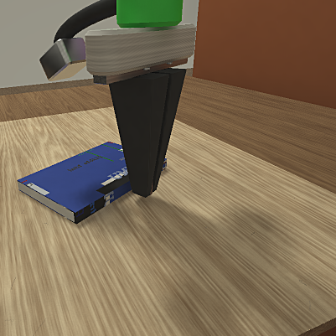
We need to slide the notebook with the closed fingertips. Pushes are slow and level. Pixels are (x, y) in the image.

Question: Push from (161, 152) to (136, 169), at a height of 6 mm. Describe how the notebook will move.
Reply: It slides, and turns clockwise by about 10° (seen from above).
